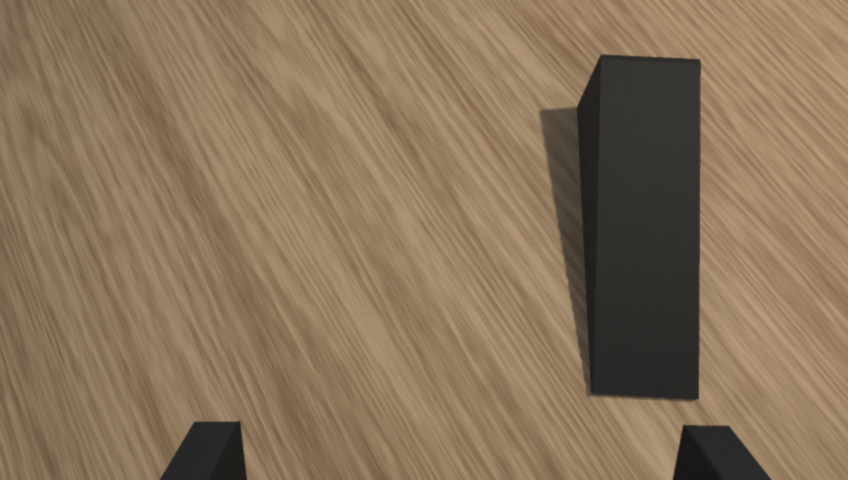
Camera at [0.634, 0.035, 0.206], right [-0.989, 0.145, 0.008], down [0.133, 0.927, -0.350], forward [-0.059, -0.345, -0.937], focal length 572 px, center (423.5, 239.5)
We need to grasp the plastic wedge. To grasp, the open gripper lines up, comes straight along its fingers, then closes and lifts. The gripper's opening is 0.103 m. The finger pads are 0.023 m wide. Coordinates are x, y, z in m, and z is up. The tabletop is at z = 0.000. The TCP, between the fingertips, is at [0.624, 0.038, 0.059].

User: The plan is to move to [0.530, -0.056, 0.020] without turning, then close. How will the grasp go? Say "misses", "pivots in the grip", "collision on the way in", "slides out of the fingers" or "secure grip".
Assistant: secure grip

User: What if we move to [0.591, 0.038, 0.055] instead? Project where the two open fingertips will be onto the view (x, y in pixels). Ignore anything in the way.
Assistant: [384, 439] and [796, 442]

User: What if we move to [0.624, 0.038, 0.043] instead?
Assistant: [262, 459] and [650, 462]
